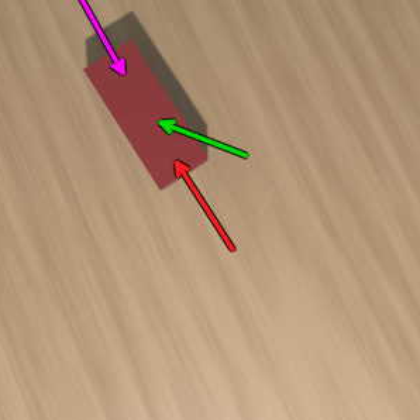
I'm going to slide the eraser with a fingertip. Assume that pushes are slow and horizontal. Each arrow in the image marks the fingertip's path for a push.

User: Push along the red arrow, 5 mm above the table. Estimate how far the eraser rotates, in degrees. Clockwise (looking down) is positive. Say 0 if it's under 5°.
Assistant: 0
